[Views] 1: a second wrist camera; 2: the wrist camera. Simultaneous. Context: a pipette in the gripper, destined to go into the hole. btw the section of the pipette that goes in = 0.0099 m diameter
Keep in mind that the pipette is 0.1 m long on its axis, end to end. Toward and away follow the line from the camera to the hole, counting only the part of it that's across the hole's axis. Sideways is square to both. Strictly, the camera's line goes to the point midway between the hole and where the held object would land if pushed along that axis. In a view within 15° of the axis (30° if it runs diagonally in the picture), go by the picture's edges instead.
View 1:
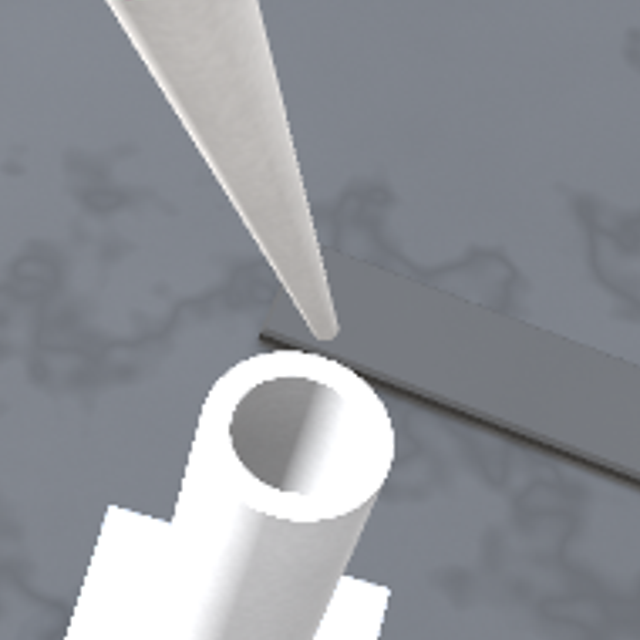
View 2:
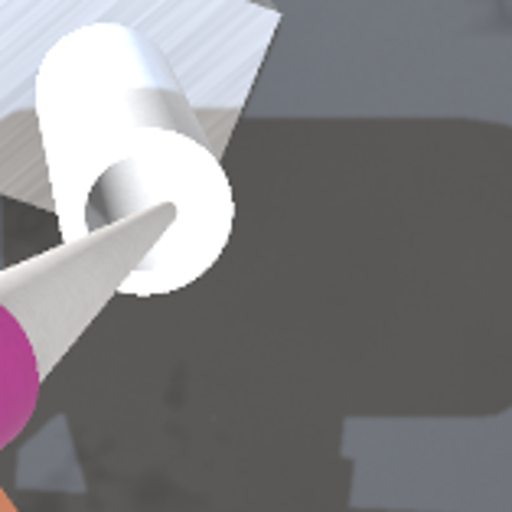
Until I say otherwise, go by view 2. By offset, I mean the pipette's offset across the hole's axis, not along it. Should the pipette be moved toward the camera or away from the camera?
away from the camera

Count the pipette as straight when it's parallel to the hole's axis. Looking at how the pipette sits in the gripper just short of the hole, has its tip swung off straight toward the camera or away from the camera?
Its tip has swung 11° away from the camera.

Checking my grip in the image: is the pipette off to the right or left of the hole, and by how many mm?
Right, 1.9 mm

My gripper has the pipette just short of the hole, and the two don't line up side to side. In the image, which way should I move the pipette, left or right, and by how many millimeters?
Left, 1.9 mm

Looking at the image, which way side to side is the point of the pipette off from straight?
Right
